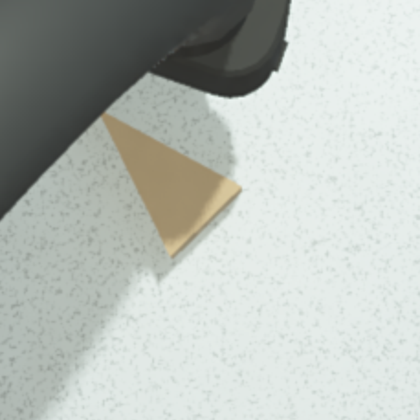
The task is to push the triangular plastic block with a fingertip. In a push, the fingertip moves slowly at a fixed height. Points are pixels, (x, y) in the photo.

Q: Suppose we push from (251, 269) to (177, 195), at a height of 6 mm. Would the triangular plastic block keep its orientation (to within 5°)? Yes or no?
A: Yes
